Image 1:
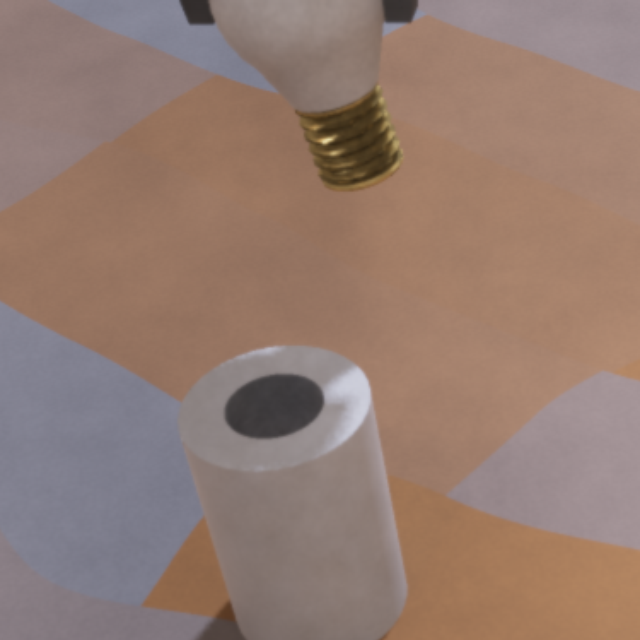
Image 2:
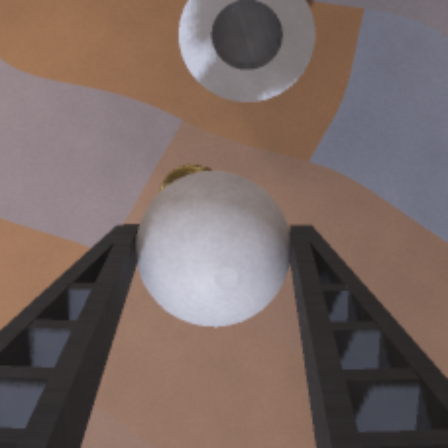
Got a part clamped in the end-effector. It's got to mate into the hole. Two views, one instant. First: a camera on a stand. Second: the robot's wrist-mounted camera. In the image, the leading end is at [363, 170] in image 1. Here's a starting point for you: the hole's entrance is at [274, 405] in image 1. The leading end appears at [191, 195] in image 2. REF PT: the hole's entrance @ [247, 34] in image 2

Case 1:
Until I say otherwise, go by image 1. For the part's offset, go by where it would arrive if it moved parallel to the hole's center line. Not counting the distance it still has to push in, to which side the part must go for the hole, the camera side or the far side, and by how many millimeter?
To the camera side, 21 mm.

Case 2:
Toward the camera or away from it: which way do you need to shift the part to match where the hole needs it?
Toward

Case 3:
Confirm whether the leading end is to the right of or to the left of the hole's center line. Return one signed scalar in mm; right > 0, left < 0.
18

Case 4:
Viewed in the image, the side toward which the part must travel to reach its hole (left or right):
Left

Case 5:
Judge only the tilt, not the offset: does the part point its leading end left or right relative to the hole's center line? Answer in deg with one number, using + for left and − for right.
-9

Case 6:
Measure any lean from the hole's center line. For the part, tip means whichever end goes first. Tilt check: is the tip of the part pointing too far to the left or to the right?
right

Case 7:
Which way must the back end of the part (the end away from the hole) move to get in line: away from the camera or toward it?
Toward it

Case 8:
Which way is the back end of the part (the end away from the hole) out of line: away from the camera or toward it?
Away from the camera
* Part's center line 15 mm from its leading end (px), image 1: [327, 68]
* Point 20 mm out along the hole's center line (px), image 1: [243, 281]
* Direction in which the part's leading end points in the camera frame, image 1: [0.24, 0.74, 0.63]
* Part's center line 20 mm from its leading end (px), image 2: [207, 235]
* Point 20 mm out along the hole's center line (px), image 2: [247, 44]
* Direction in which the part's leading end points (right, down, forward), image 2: [-0.18, -0.30, 0.94]
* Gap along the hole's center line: 20 mm
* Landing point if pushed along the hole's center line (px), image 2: [197, 168]
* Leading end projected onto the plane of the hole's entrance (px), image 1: [383, 290]

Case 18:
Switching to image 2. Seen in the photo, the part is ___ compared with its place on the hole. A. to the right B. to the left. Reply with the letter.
B

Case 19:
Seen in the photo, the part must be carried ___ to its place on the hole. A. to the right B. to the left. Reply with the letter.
A
